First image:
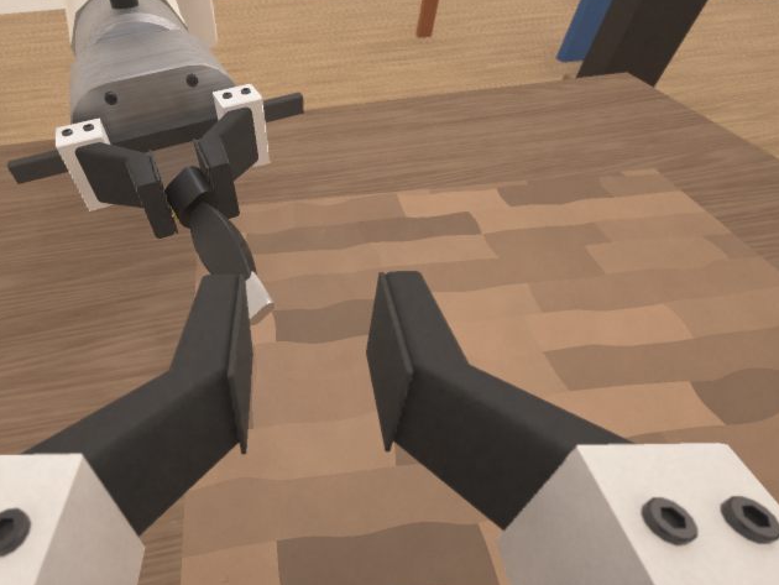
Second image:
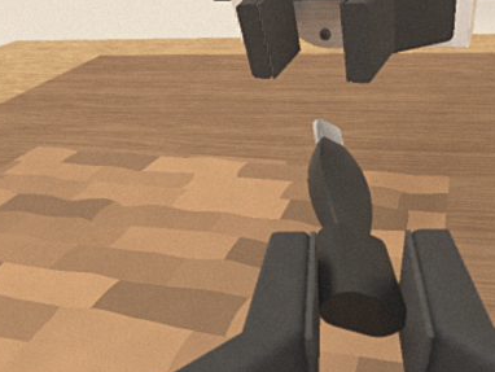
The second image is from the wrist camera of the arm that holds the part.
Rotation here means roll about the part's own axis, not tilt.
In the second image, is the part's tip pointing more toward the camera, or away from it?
away

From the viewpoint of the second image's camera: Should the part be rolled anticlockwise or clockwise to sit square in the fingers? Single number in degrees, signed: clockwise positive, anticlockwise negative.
-31

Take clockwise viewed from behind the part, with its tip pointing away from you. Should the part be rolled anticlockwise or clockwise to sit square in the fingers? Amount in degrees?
31° anticlockwise
